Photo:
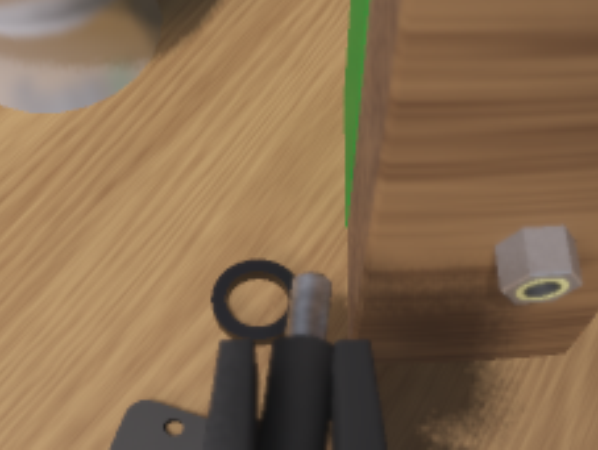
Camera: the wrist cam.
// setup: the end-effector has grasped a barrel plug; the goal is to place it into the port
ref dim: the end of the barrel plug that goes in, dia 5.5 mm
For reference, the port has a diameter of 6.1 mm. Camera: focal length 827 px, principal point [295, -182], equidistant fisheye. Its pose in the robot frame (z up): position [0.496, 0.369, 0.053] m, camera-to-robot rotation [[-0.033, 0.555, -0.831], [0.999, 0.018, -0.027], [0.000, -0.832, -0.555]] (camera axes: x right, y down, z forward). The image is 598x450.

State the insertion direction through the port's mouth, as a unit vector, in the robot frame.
[-1.00, 0.00, 0.00]
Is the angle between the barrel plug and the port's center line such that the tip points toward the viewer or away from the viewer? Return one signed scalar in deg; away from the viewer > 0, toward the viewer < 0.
2
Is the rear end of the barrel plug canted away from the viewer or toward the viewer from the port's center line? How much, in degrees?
Toward, 2 deg
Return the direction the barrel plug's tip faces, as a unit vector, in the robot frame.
[-1.00, 0.09, -0.02]
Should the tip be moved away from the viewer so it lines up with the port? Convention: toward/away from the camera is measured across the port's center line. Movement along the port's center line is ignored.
Yes
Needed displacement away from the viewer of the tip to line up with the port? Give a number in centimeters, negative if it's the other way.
1.31
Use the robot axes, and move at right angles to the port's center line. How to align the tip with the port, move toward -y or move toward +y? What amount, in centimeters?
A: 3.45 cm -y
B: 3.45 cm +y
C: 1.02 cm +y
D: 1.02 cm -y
B
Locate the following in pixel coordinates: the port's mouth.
[542, 289]
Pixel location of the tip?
[313, 277]
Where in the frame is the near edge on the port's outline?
[544, 281]
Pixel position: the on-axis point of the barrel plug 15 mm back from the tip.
[301, 374]
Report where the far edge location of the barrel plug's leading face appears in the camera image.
[315, 283]
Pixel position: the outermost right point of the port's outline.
[562, 286]
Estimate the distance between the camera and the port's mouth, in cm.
13.3 cm
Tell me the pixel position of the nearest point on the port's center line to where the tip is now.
[542, 291]
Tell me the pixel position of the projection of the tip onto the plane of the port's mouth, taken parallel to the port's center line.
[313, 275]
